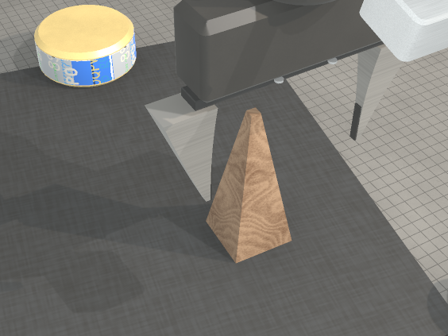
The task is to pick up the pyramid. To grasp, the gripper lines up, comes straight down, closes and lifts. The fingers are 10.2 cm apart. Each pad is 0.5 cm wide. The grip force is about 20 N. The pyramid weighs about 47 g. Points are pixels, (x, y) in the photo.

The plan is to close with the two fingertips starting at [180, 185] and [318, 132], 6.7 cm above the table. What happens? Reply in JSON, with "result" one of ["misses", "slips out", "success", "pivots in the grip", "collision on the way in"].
{"result": "success"}
